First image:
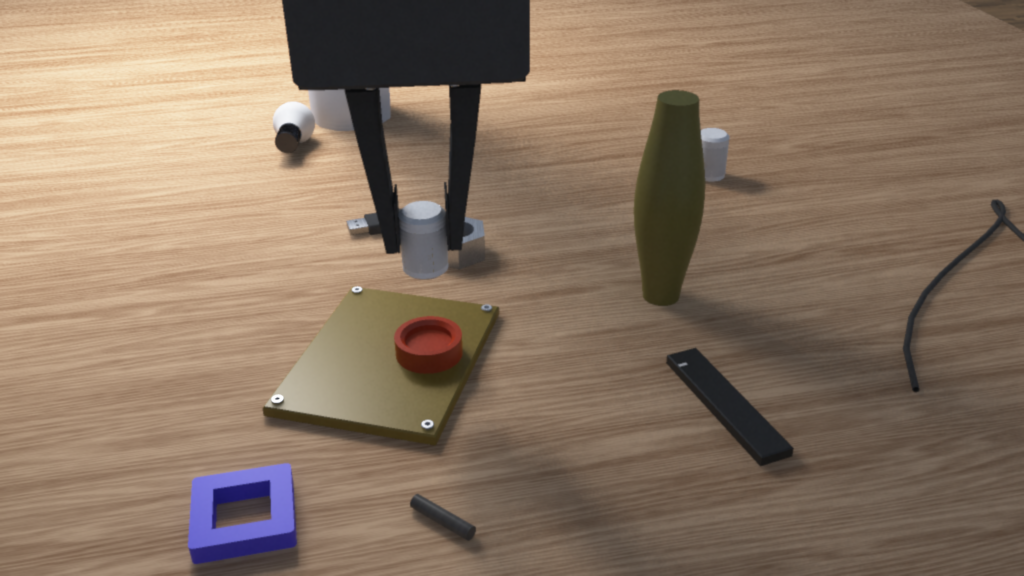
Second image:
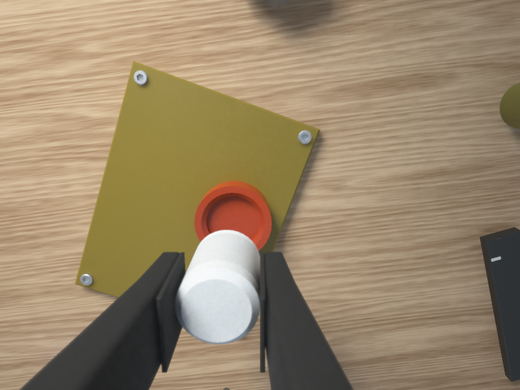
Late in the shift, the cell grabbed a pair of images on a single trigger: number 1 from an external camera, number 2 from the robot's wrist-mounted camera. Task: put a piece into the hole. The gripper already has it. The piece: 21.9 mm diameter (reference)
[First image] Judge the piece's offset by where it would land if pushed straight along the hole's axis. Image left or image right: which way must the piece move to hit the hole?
Image left
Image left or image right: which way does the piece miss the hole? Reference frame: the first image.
Image right
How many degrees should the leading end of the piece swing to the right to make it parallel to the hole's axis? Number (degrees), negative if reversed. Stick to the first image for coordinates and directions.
-0.2
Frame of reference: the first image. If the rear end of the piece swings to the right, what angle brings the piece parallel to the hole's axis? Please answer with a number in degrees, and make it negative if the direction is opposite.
0.2
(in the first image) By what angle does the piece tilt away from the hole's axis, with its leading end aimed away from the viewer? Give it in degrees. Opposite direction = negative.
0.3
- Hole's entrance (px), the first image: (428, 335)
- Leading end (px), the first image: (425, 270)
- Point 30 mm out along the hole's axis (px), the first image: (424, 284)
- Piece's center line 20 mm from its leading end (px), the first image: (423, 234)
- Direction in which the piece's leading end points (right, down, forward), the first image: [0.01, 0.84, 0.54]
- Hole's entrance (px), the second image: (233, 223)
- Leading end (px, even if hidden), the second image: (227, 258)
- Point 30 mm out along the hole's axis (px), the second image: (227, 249)
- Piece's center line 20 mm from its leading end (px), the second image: (221, 287)
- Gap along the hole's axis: 0.0381 m
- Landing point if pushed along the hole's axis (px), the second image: (235, 223)
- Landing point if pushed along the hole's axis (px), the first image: (430, 335)
